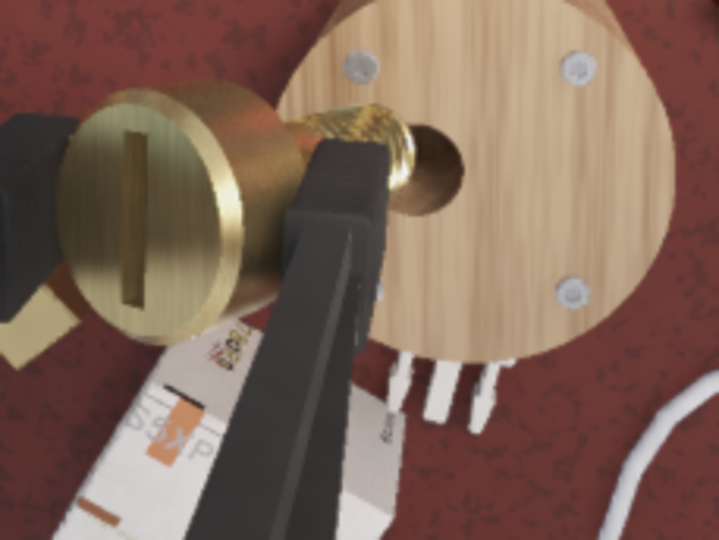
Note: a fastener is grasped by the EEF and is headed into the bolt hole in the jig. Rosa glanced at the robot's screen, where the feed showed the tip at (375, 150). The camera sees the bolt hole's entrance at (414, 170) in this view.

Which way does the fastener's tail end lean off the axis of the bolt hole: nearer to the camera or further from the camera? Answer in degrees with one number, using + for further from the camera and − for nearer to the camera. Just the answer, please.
-4
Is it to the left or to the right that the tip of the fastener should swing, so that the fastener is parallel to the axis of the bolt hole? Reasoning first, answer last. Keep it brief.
Tip at (375, 150)
50 mm back along its center line: (141, 217)
If it were straight, that would be at (328, 311)
The difference has a component of 210.1 px to the left
At about 8.69 px/mm, that's 210.1 / 8.69 = 24.2 mm
Its tail end leans asin(24.2 / 50) = 29° that way, so its tip points to the right
Answer: left
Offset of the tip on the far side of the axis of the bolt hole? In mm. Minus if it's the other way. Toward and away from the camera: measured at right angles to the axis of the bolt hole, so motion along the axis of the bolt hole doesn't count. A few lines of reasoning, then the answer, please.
Tip at (375, 150), bolt hole at (414, 170)
Gap along the axis ≈ 6.1 mm
Pushed straight in, it lands at (379, 137)
Its miss has a component of 24.2 px nearer to the camera
Scale that way ≈ 5.59 px/mm
Offset = 24.2 / 5.59 = 4.3 mm
Answer: -4.3
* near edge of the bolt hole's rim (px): (425, 124)
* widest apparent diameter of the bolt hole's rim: 99 px
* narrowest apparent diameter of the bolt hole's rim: 92 px
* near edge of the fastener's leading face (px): (386, 108)
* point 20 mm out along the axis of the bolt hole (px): (405, 221)
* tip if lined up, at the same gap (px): (412, 184)
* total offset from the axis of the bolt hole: 8.3 mm
